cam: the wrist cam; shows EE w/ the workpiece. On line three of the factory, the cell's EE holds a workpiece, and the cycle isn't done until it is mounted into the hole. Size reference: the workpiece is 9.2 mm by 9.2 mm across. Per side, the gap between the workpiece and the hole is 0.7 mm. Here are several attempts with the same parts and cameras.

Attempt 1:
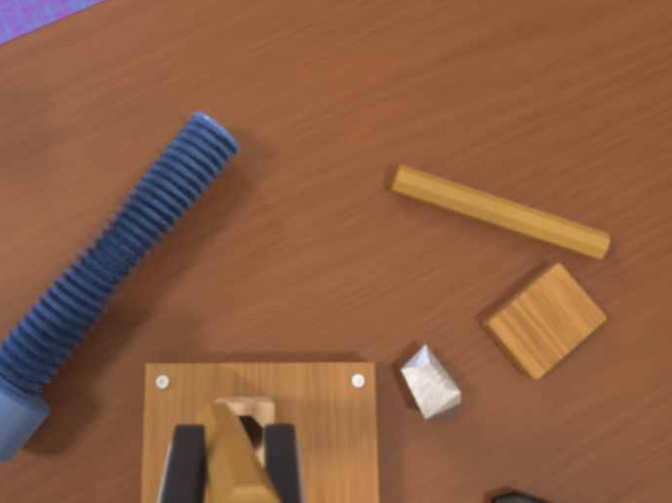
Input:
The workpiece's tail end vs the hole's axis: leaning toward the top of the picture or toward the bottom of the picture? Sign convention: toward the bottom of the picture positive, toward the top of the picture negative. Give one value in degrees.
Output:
6
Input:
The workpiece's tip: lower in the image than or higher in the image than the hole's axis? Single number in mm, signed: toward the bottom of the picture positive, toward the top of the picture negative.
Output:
-4
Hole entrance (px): (242, 437)
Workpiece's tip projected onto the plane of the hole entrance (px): (219, 418)

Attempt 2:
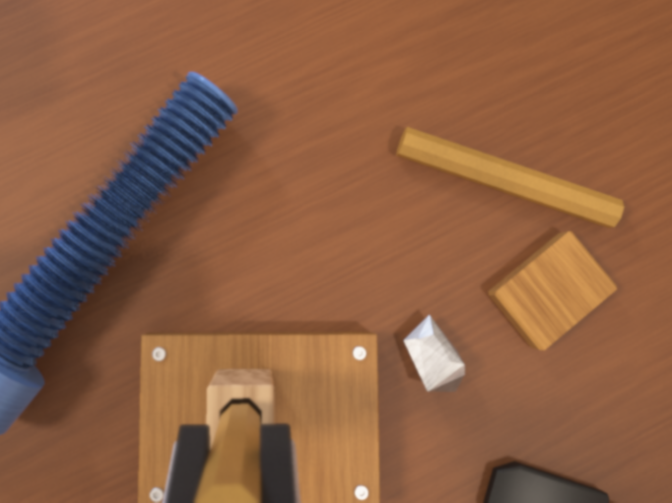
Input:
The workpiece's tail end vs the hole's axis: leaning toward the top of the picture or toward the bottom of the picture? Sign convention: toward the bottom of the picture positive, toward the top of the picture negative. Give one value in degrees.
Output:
0
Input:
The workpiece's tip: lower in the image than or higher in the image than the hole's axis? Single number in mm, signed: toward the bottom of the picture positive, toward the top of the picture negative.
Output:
0
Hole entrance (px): (240, 419)
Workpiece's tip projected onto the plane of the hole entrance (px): (240, 419)

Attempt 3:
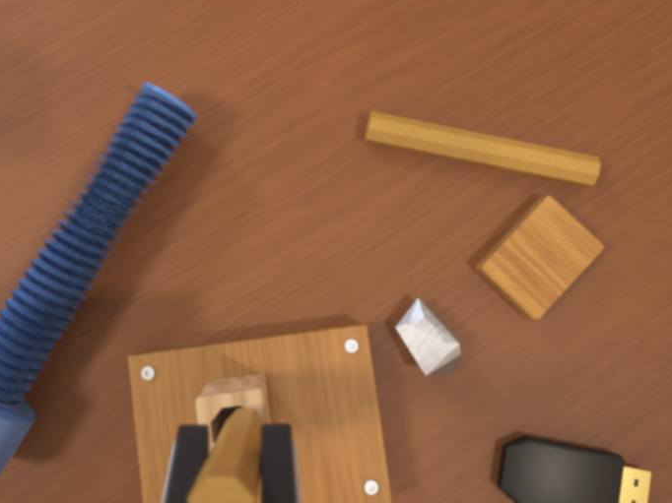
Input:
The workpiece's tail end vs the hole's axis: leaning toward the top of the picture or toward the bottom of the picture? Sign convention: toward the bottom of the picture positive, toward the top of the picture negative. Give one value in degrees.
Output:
-1
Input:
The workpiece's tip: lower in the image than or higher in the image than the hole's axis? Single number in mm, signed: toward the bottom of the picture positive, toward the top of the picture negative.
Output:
0
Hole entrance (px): (233, 429)
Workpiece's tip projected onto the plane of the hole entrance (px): (245, 427)

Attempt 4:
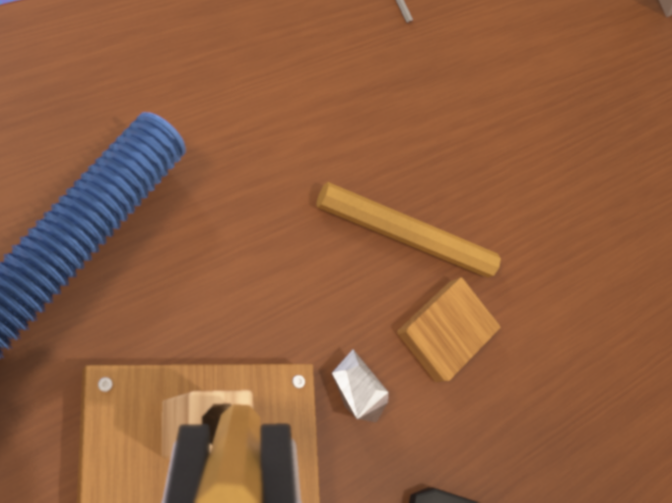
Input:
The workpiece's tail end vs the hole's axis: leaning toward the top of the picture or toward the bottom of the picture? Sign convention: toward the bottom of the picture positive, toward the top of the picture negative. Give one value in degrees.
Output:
11
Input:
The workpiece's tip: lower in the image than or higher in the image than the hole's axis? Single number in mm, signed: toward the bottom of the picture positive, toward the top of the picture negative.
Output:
0
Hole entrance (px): (222, 425)
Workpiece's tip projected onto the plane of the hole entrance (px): (229, 425)

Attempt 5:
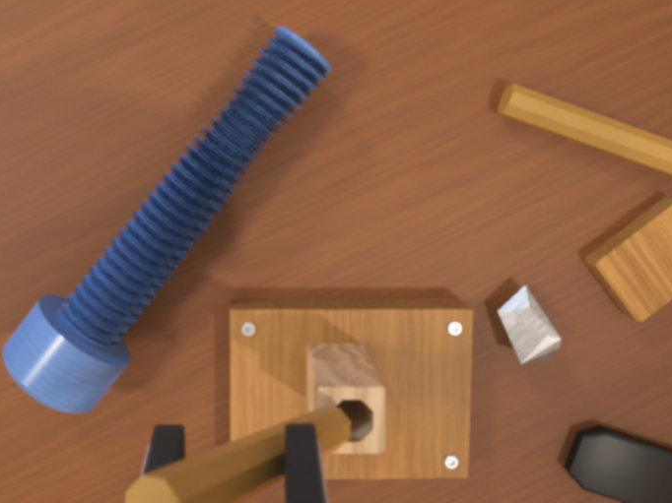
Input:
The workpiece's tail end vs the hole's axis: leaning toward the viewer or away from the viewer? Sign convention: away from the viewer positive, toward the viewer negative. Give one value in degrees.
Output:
-19
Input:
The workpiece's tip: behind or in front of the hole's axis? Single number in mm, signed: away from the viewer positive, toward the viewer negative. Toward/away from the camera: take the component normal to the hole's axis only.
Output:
-2
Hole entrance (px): (351, 420)
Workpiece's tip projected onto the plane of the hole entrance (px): (329, 420)

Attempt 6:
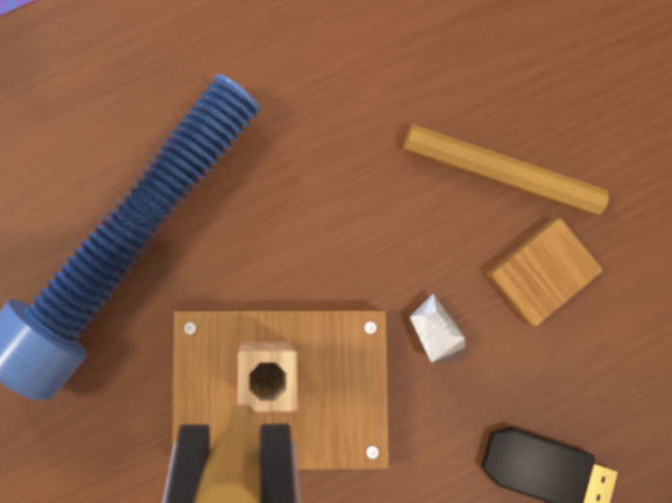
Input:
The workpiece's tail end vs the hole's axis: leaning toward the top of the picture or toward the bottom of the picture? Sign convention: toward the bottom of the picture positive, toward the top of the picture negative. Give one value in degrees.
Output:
0
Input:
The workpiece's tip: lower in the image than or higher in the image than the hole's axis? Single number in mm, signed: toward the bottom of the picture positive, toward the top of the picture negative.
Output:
6
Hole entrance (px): (267, 381)
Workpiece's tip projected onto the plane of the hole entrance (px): (242, 405)
